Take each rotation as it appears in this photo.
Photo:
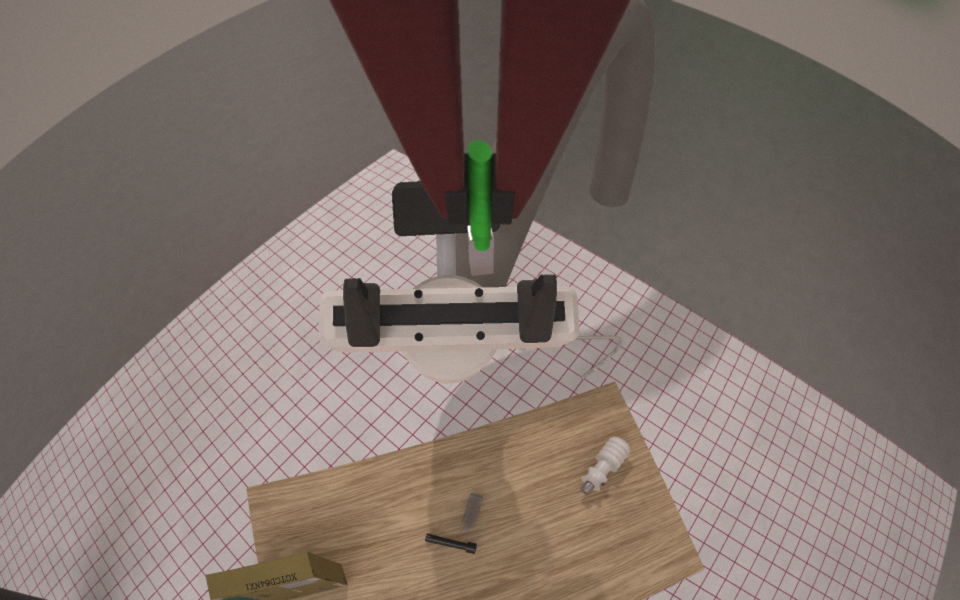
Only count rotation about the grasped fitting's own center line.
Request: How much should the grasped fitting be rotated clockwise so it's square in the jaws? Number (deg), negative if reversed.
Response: 7.7
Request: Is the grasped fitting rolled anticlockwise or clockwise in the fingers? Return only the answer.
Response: Anticlockwise
